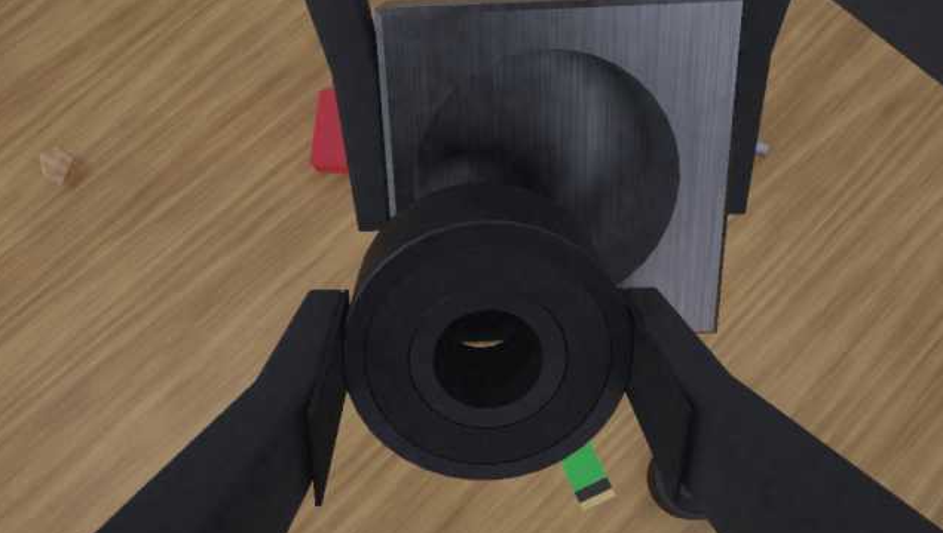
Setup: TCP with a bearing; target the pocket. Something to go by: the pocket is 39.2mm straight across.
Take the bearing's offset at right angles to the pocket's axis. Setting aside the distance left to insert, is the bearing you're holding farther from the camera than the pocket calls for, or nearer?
Farther
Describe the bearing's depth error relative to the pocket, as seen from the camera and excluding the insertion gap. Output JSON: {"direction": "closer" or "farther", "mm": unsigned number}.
{"direction": "farther", "mm": 14.7}
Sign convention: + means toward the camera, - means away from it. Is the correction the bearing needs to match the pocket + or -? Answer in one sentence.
The correction is +.
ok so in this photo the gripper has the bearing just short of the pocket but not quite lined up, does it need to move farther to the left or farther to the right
farther to the right
